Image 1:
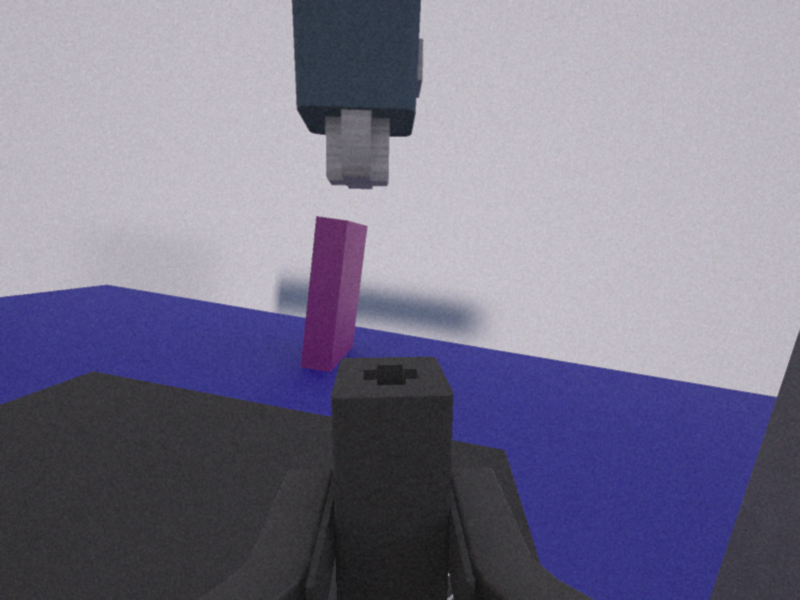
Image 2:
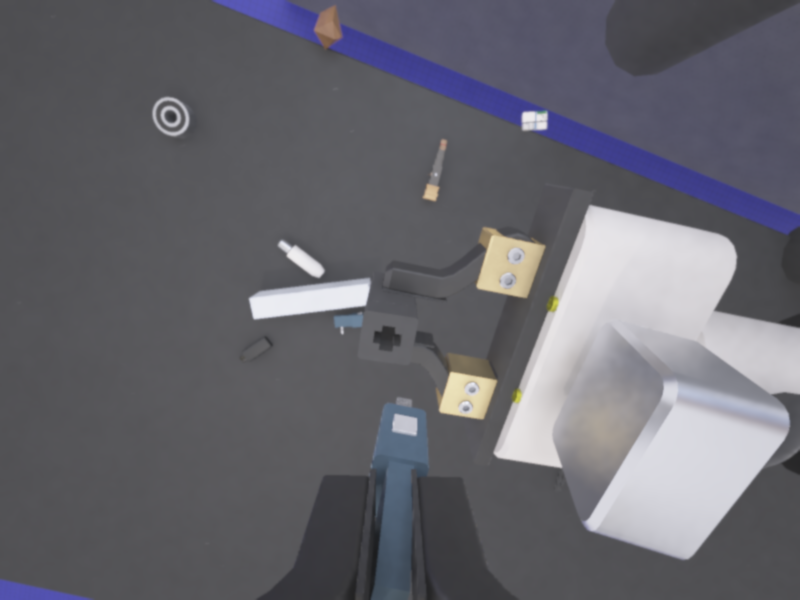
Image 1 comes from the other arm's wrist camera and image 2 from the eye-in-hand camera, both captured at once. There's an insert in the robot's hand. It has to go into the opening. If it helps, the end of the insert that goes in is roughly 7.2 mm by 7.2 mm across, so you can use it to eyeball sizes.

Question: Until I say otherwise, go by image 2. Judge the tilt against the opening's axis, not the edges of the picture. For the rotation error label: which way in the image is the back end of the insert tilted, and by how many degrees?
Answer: Left, 3°
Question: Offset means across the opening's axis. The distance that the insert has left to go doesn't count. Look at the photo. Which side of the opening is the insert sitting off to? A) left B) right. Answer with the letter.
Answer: B
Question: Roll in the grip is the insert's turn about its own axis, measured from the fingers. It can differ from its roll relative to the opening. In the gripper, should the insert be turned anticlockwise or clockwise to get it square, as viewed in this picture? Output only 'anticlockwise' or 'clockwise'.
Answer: anticlockwise
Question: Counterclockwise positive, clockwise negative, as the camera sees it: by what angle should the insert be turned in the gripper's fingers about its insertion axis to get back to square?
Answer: 10°
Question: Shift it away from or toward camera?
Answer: Toward
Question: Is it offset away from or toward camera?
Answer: Away
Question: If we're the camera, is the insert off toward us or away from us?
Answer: away from us
